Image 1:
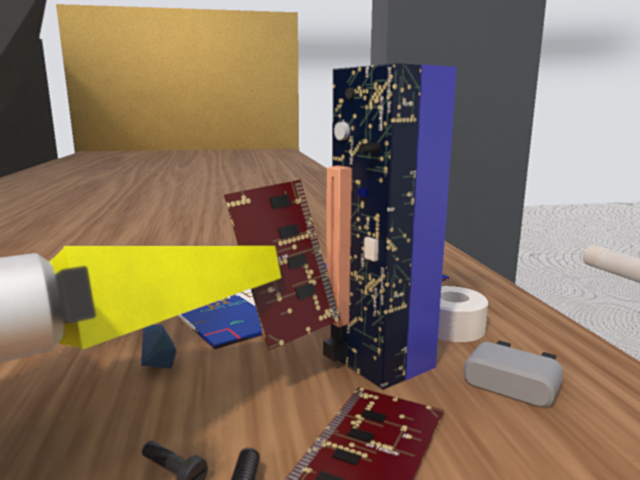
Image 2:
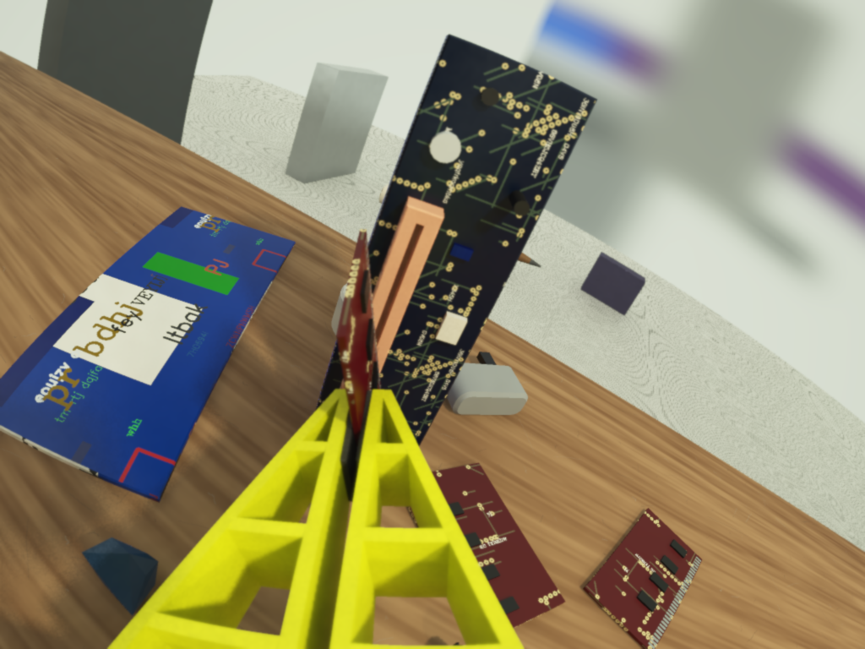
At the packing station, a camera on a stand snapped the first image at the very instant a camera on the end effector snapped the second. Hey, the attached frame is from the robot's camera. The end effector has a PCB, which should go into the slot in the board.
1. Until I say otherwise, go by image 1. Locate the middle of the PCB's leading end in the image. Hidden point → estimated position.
(320, 249)

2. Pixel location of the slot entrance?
(332, 249)

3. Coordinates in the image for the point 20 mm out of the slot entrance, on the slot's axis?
(296, 256)

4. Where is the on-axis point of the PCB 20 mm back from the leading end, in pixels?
(285, 260)

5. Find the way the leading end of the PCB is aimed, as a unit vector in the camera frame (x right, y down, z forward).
[0.77, -0.23, 0.59]

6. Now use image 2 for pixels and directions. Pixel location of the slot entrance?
(379, 329)

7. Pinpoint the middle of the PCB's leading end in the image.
(373, 339)

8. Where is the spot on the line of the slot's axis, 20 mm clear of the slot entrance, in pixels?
(372, 372)

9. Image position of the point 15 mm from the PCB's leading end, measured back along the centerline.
(369, 376)

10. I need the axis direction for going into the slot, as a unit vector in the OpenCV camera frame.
[0.01, -0.55, 0.83]

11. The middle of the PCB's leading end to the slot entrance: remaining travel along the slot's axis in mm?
6.2 mm

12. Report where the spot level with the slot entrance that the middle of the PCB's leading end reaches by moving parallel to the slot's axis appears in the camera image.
(375, 326)

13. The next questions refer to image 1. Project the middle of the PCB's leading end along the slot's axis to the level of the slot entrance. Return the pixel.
(330, 247)

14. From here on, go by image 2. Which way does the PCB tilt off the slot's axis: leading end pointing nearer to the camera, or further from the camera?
Nearer

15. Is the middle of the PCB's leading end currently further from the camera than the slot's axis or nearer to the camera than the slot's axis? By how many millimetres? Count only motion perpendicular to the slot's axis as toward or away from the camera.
Nearer, 0.5 mm

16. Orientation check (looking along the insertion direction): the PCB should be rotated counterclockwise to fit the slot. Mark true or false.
False

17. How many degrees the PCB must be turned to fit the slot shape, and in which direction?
21° clockwise

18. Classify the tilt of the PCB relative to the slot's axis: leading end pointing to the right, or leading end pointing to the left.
Left

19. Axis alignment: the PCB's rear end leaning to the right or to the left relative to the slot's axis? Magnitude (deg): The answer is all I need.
Right, 3 deg

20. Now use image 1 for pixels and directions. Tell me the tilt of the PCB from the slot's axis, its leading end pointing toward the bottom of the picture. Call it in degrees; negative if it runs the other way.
-5

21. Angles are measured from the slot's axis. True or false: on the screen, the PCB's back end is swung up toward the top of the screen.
False
